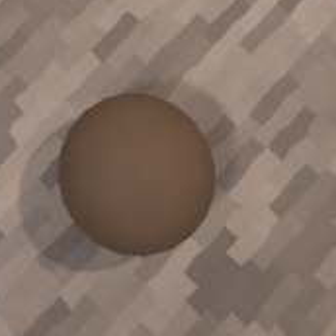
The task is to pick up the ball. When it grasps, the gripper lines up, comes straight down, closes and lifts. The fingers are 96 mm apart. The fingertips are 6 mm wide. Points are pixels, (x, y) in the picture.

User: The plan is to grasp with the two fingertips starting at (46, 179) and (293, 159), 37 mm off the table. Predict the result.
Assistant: It's held firmly, and lifts cleanly.
